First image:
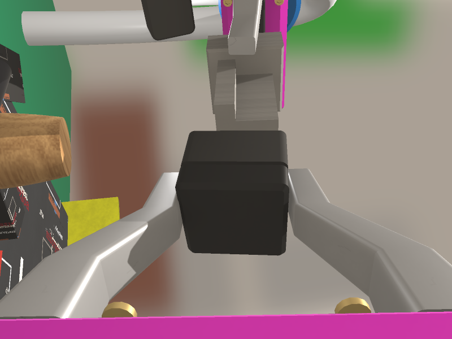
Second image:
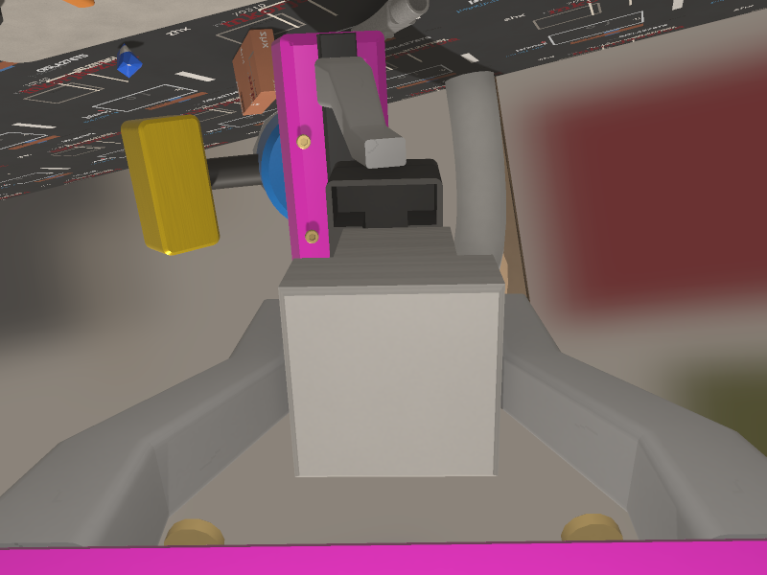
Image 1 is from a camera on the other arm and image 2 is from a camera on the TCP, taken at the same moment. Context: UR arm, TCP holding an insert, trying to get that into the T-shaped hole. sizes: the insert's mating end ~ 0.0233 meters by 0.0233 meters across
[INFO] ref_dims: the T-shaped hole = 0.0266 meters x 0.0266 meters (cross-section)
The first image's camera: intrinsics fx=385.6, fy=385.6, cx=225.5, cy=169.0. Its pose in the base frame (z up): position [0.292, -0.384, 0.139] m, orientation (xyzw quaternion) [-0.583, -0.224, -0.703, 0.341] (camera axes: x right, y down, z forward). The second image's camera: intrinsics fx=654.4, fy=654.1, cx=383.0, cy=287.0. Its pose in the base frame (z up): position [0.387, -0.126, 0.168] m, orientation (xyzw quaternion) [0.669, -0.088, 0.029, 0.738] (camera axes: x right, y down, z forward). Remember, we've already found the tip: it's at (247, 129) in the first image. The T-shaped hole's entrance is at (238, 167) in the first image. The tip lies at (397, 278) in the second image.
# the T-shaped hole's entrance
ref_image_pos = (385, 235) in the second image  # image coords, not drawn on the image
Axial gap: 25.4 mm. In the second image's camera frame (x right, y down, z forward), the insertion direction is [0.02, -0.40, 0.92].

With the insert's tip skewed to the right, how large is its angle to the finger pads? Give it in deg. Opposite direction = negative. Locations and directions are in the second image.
1
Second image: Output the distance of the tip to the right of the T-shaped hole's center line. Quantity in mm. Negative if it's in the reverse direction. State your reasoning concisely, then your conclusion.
Tip at (397, 278), T-shaped hole at (385, 235)
Gap along the axis ≈ 25.4 mm
Pushed straight in, it lands at (397, 240)
Its miss has a component of 12.5 px to the right
Scale that way ≈ 3.85 px/mm
Offset = 12.5 / 3.85 = 3.2 mm
Answer: 3.2
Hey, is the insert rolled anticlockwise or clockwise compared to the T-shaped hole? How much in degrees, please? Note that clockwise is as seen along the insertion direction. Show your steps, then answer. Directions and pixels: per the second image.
Across its tip, its midline runs from (345, 279) to (449, 277)
Matched to the T-shaped hole, that would run from (345, 279) to (449, 277)
So it's rolled about 0°
Answer: 0 degrees
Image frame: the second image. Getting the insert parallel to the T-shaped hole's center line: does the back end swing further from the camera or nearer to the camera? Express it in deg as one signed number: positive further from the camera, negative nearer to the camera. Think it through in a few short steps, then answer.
If it were straight, the insert would be seen about 22° from end-on
It's seen about 19° from end-on
Its back end leans 22 - 19 = 3° nearer to the camera, so its tip points further from the camera
Answer: 3
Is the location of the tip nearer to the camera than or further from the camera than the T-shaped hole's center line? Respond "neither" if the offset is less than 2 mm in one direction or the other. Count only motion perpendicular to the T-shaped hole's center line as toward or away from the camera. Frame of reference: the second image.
neither
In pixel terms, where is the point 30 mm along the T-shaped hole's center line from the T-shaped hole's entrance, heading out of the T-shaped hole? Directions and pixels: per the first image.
(243, 116)
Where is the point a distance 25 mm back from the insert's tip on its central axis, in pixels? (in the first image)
(246, 95)
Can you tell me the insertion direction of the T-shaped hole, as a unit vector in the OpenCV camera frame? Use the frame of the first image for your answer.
[-0.08, 0.66, -0.75]
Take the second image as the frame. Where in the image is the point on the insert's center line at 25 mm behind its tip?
(396, 321)
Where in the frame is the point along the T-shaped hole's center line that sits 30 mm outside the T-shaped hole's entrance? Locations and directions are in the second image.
(382, 279)
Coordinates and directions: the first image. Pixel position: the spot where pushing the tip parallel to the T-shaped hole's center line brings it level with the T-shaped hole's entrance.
(243, 175)
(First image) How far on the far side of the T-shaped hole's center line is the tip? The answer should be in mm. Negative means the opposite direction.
3.0
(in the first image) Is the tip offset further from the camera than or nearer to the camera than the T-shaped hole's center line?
Further
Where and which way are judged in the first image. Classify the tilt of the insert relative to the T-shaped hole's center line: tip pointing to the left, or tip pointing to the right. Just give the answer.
Right
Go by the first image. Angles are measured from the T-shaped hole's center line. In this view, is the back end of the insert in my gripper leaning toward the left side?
Yes
